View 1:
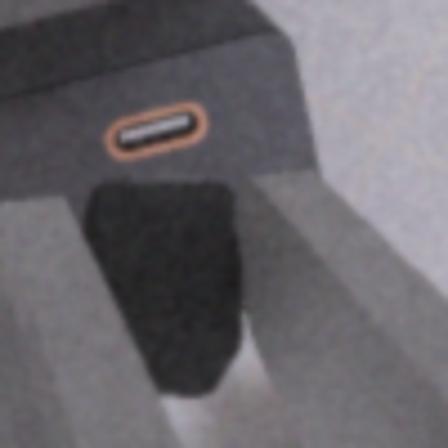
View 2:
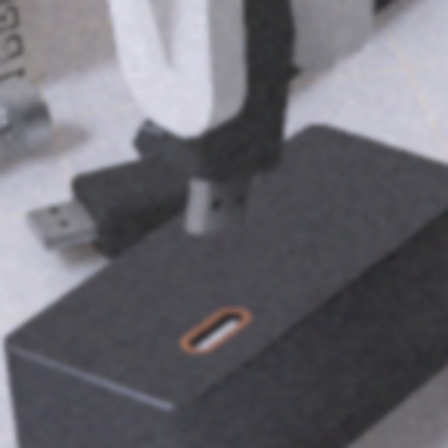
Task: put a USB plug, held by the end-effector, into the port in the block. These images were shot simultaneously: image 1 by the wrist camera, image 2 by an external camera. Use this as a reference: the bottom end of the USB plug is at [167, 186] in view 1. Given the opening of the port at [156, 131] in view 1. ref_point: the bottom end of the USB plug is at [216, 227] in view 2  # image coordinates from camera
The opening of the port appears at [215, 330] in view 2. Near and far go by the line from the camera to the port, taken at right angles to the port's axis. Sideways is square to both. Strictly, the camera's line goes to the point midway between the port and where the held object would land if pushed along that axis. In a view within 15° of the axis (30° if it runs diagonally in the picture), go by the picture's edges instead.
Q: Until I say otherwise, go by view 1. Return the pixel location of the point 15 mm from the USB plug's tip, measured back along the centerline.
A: [159, 267]

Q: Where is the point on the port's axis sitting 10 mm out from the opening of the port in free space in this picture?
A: [181, 170]

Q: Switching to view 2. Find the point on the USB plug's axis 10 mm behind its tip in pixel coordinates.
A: [226, 140]

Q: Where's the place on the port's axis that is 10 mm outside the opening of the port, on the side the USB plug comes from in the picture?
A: [208, 253]

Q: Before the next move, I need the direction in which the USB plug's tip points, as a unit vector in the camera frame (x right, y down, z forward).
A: [-0.17, 0.91, 0.37]

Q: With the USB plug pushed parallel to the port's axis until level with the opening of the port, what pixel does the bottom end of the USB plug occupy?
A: [225, 322]

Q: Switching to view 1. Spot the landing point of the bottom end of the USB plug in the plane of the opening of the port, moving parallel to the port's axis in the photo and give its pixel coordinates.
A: [138, 136]

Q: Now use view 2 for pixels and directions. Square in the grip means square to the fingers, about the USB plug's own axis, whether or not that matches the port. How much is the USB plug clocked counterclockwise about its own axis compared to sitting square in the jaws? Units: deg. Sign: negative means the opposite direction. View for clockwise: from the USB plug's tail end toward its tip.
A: 0.4

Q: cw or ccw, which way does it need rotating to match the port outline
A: ccw

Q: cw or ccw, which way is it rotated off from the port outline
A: cw

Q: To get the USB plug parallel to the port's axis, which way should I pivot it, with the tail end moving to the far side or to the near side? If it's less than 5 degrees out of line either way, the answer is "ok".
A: near side

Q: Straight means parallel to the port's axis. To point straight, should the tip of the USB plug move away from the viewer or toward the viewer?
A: away

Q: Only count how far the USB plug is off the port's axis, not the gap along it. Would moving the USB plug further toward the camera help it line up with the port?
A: Yes

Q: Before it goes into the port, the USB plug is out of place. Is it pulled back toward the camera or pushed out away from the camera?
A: Pushed out

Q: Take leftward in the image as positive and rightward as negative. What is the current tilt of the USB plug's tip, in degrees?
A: 10.5°
